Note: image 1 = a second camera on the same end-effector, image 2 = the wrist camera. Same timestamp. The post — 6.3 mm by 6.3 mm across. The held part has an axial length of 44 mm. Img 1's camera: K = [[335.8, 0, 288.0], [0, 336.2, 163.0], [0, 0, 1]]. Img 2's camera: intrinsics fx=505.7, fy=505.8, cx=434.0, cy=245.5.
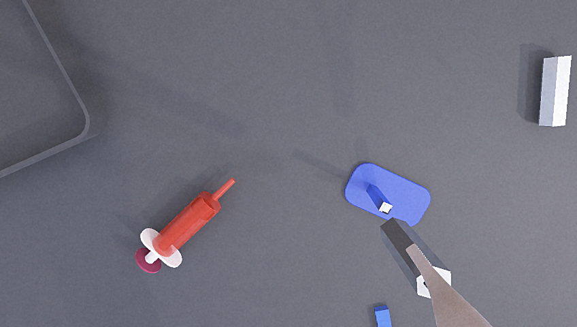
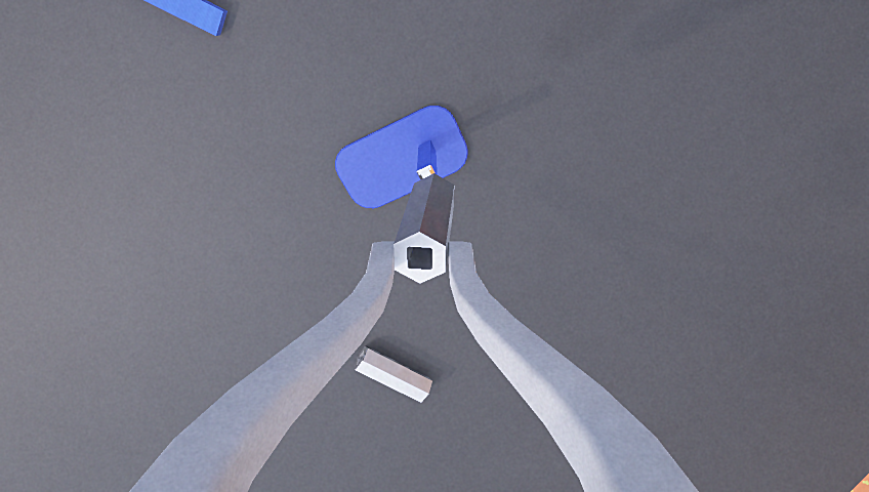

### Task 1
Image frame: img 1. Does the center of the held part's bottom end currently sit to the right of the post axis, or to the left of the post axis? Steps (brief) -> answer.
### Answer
Leading end at (393, 230), post at (386, 209)
Gap along the axis ≈ 28.8 mm
Pushed straight on, it lands at (379, 209)
Its miss has a component of 7.0 px to the left
Scale that way ≈ 1.66 px/mm
Offset = 7.0 / 1.66 = 4.2 mm
Final answer: Left
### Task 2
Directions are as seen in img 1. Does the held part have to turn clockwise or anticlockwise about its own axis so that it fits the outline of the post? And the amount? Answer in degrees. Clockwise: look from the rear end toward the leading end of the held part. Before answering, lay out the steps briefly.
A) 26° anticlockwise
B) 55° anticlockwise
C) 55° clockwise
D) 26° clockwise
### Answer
Across its leading end, its midline runs from (381, 238) to (404, 221)
Matched to the post, that would run from (386, 241) to (400, 218)
So it's rolled about 26° clockwise
Final answer: A
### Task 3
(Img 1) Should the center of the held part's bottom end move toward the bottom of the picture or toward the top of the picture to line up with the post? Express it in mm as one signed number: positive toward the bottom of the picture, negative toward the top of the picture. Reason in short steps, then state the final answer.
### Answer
Leading end at (393, 230), post at (386, 209)
Gap along the axis ≈ 28.8 mm
Pushed straight on, it lands at (379, 209)
Its miss has a component of 0.3 px toward the bottom of the picture
Scale that way ≈ 1.56 px/mm
Offset = 0.3 / 1.56 = 0.2 mm
Final answer: -0.2
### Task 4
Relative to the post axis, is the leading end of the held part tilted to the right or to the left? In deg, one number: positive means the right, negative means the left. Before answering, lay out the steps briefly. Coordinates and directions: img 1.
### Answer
Leading end at (393, 230)
10 mm back along its center line: (400, 240)
If it were straight, that would be at (399, 239)
The difference has a component of 1.7 px to the right
At about 2.04 px/mm, that's 1.7 / 2.04 = 0.8 mm
Its rear end leans asin(0.8 / 10) = 5° that way, so its leading end points to the left
Final answer: -5
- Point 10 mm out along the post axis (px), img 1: (391, 215)
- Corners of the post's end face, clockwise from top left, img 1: (384, 203), (392, 207), (388, 214), (380, 211)
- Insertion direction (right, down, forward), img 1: [0.01, -0.24, 0.97]
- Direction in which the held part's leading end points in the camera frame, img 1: [-0.07, -0.29, 0.95]
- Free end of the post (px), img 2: (426, 176)
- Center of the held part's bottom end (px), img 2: (434, 194)
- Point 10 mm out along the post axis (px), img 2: (426, 185)
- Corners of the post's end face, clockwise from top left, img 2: (418, 173), (430, 167), (435, 179), (423, 184)
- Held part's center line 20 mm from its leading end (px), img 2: (428, 220)
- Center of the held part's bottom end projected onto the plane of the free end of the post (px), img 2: (433, 168)
